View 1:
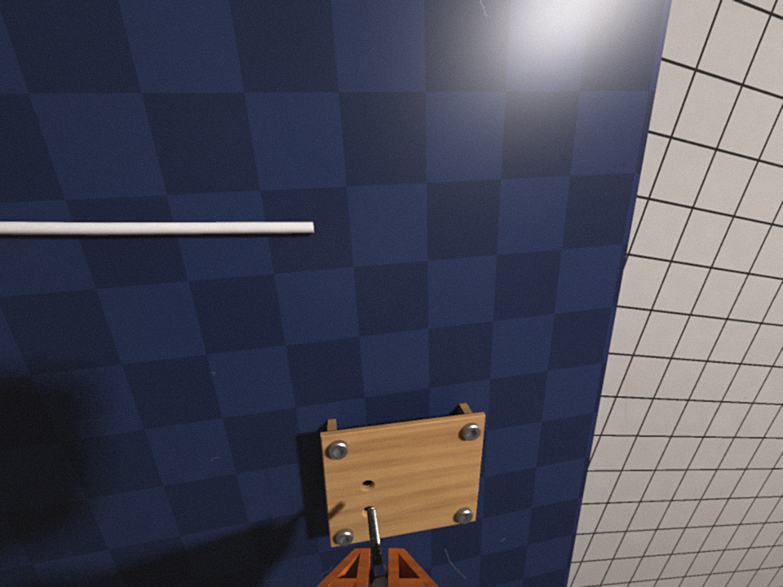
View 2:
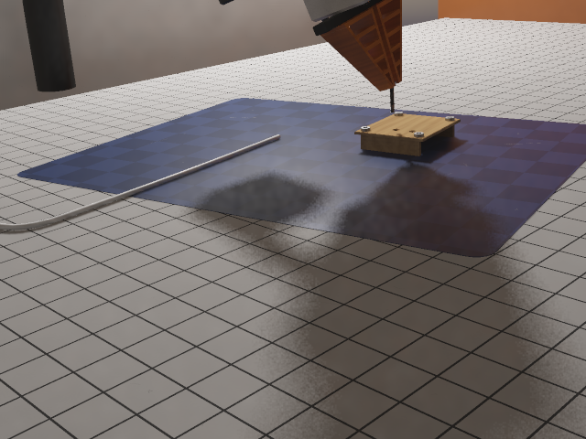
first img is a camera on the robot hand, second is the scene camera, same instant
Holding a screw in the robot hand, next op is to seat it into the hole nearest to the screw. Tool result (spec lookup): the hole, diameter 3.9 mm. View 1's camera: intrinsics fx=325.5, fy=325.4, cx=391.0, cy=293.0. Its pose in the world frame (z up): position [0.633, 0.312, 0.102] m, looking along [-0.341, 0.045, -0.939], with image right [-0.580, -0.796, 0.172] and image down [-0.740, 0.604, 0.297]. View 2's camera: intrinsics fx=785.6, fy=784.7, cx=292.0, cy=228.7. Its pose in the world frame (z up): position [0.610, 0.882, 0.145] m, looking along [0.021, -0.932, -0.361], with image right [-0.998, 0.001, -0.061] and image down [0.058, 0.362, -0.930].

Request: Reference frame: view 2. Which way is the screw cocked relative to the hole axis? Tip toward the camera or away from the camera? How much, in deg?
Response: 0°
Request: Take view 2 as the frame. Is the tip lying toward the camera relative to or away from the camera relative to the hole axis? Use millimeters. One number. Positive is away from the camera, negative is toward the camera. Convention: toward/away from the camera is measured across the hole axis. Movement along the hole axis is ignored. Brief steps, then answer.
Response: View 2: tip at [392, 112], hole at [396, 129]
View 1: tip at [371, 510], hole at [367, 485]
Let g be the gap along the axis, d the offset away from view 2's camera, and s the offset to the right in view 2
s ≈ -2.4 mm
In view 2 it looks 11.7 mm out along the axis: 0.97 g + 0.25 d = 11.7
In view 1 it looks 0.2 mm across the axis (right is positive): 0.9 d + 0.43 s = 0.2
Solving: g = 11.7 mm, d = 1.4 mm
=> +1.4
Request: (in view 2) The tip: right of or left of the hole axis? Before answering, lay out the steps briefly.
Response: Tip at [392, 112], hole at [396, 129]
Gap along the axis ≈ 11.7 mm
Pushed straight in, it lands at [392, 129]
Its miss has a component of 3.5 px left
Scale that way ≈ 1.5 px/mm
Offset = 3.5 / 1.5 = 2.3 mm
=> Left
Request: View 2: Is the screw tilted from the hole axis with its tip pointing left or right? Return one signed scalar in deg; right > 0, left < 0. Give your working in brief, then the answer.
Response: Tip at [392, 112]
10 mm back along its center line: [392, 97]
If it were straight, that would be at [392, 97]
The difference has a component of 0.1 px left
At about 1.52 px/mm, that's 0.1 / 1.52 = 0.1 mm
Its back end leans asin(0.1 / 10) = 1° that way, so its tip points right
=> +1
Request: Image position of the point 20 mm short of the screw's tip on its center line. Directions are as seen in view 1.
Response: [379, 580]
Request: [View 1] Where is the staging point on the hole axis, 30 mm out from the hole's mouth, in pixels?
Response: [379, 580]
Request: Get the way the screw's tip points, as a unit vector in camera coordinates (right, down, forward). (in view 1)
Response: [-0.17, -0.29, 0.94]
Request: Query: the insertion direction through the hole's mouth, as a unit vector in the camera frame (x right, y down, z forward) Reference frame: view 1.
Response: [-0.17, -0.30, 0.94]
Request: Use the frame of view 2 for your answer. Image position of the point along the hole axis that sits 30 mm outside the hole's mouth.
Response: [395, 85]
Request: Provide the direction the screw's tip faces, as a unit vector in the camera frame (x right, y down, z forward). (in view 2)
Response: [0.07, 0.93, 0.36]
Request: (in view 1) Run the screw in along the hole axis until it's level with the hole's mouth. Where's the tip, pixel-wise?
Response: [367, 480]
